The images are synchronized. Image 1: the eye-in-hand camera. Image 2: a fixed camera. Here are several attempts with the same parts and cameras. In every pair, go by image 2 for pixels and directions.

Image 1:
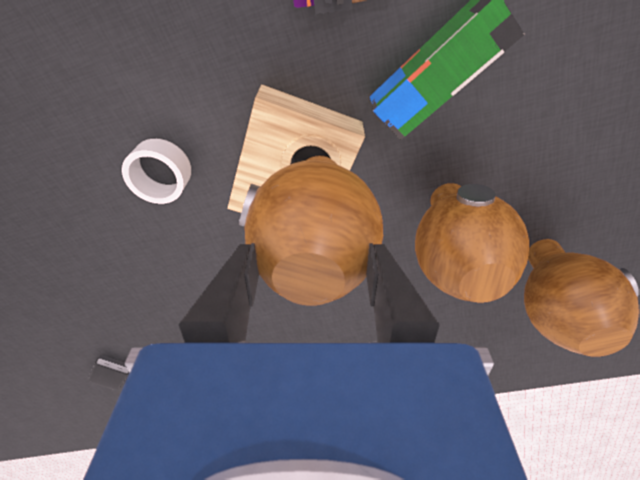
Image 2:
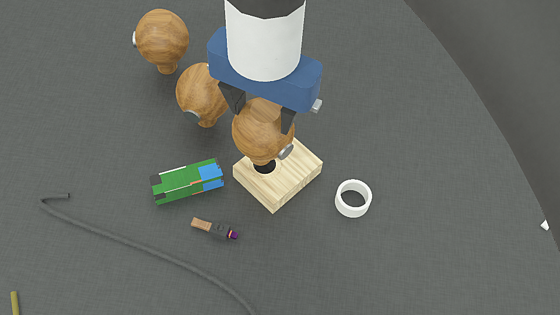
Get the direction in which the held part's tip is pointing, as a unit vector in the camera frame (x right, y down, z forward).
[-0.09, 0.50, 0.86]

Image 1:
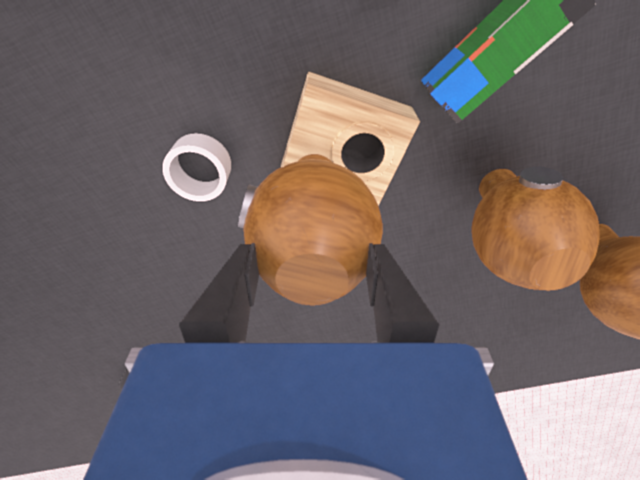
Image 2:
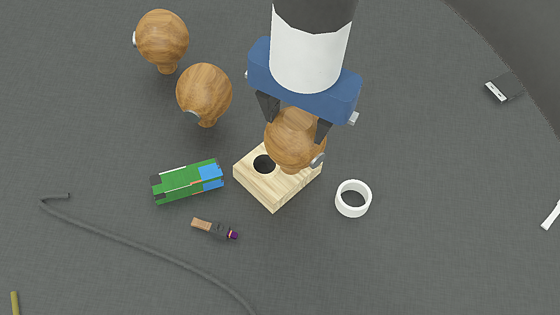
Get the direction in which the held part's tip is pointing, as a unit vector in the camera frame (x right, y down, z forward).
[-0.06, 0.53, 0.85]

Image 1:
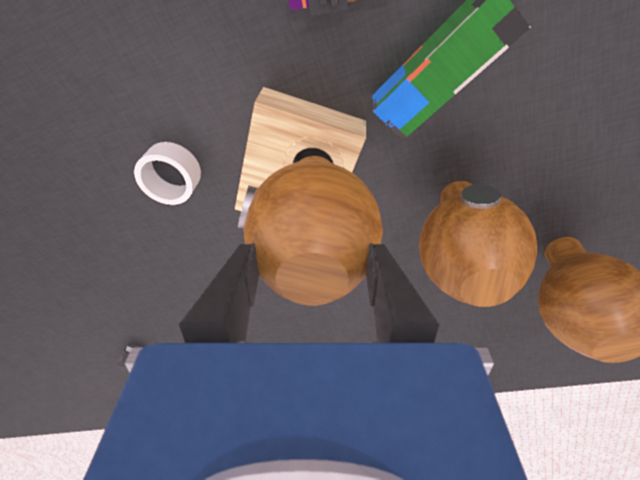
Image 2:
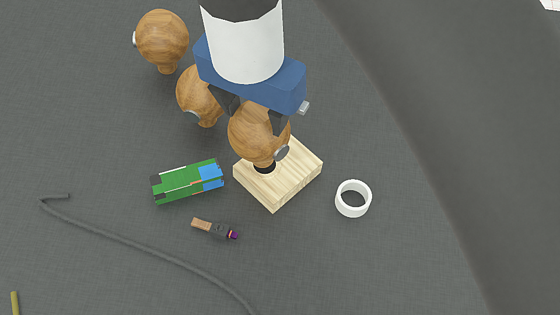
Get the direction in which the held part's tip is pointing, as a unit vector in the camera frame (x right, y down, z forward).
[0.04, 0.52, 0.85]

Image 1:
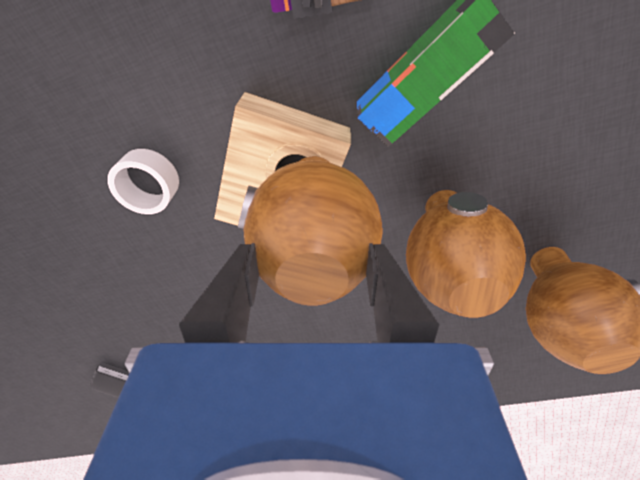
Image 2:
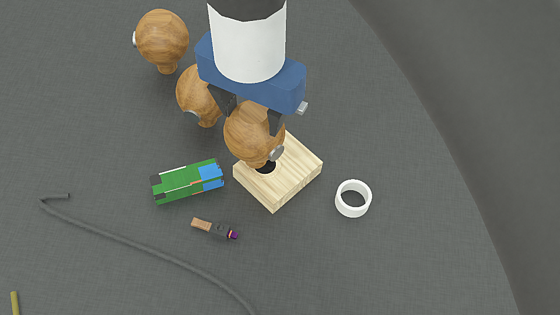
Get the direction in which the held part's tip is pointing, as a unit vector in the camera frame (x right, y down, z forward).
[-0.01, 0.54, 0.84]
